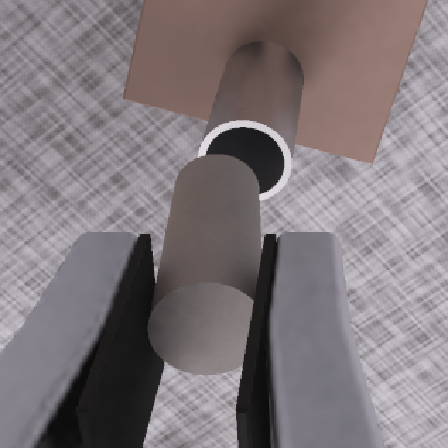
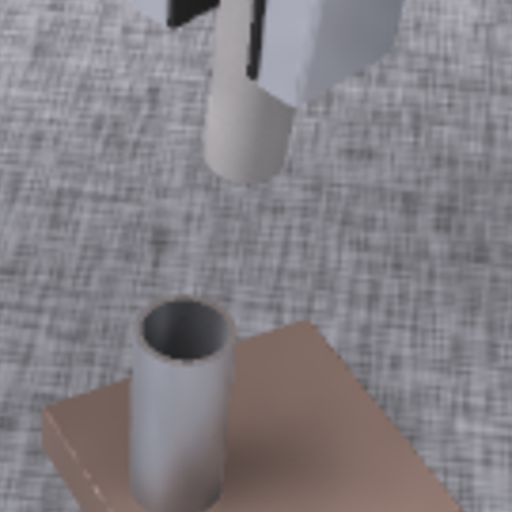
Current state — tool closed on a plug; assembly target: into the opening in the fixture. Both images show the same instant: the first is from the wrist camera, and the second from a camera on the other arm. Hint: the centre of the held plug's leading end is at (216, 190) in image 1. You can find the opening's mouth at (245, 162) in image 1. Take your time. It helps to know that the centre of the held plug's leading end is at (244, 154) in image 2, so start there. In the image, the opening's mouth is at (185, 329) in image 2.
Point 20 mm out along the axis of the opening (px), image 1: (232, 216)
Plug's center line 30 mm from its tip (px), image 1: (208, 303)
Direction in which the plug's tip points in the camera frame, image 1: [-0.09, -0.46, 0.88]
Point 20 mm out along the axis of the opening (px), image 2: (191, 240)
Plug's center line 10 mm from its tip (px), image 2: (252, 107)
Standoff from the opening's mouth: 31 mm
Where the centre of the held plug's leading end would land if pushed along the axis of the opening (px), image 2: (231, 297)
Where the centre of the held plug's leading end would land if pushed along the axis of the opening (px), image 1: (238, 106)
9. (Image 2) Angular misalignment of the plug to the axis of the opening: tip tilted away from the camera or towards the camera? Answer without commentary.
Away
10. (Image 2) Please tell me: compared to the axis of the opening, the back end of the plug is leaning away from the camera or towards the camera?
Towards
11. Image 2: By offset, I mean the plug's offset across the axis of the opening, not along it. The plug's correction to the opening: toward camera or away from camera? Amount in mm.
Toward camera, 9 mm.
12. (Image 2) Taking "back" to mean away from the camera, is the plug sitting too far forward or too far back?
too far back
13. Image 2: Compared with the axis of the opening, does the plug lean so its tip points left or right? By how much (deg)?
Left, 3°
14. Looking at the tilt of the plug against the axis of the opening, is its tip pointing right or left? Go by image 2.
Left
